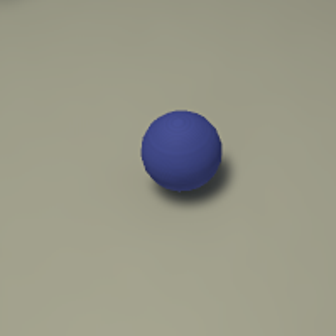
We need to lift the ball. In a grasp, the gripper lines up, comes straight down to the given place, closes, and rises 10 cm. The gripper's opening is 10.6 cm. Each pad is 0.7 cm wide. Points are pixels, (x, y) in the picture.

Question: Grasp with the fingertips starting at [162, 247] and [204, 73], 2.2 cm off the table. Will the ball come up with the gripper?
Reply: Yes
